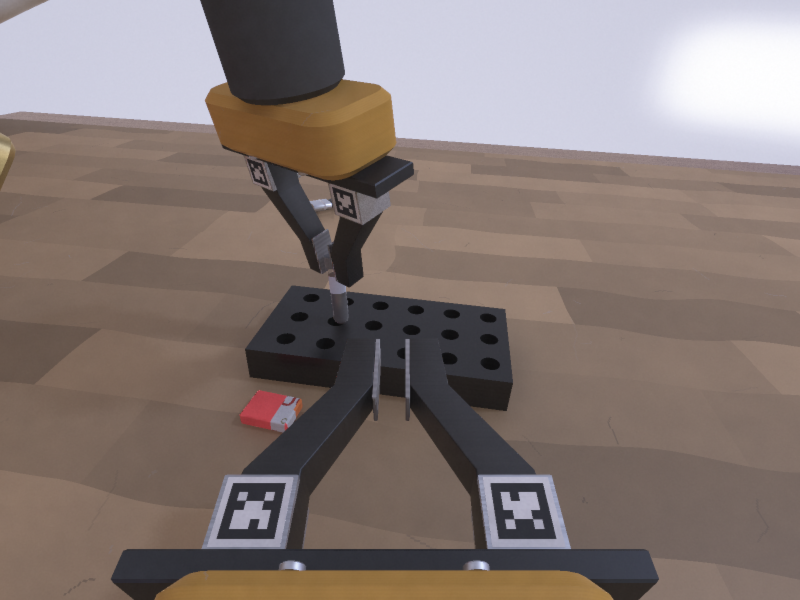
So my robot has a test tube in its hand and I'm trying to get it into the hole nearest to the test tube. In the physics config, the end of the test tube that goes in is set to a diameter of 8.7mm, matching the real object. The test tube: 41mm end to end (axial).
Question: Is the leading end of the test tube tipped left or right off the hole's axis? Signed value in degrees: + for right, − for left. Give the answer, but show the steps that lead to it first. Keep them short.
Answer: Leading end at (342, 323)
20 mm back along its center line: (338, 290)
If it were straight, that would be at (341, 292)
The difference has a component of 2.9 px left
At about 1.84 px/mm, that's 2.9 / 1.84 = 1.6 mm
Its tail end leans asin(1.6 / 20) = 5° that way, so its leading end points right
Final answer: 5
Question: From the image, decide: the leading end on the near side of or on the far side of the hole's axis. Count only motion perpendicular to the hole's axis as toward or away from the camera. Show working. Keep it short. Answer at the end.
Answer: Leading end at (342, 323), hole at (336, 321)
Gap along the axis ≈ 0.3 mm
Pushed straight in, it lands at (342, 323)
Its miss has a component of 2.5 px to the near side
Scale that way ≈ 0.98 px/mm
Offset = 2.5 / 0.98 = 2.6 mm
Final answer: Near side
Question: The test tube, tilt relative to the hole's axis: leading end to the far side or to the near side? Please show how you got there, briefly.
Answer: If it were straight, the test tube would be seen about 56° from end-on
It's seen about 64° from end-on
Its tail end leans 64 - 56 = 8° to the far side, so its leading end points to the near side
Final answer: Near side
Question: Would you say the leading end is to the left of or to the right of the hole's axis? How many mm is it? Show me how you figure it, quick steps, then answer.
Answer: Leading end at (342, 323), hole at (336, 321)
Gap along the axis ≈ 0.3 mm
Pushed straight in, it lands at (342, 323)
Its miss has a component of 5.6 px right
Scale that way ≈ 1.76 px/mm
Offset = 5.6 / 1.76 = 3.2 mm
Final answer: Right, 3.2 mm
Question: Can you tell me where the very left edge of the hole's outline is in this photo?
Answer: (327, 321)
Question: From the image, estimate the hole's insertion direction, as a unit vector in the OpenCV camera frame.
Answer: [-0.05, 0.86, 0.51]
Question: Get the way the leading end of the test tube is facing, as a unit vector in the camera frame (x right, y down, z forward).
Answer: [0.05, 0.92, 0.40]
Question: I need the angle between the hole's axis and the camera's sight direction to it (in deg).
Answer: 56 degrees
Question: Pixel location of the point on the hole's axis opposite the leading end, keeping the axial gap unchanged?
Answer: (336, 320)
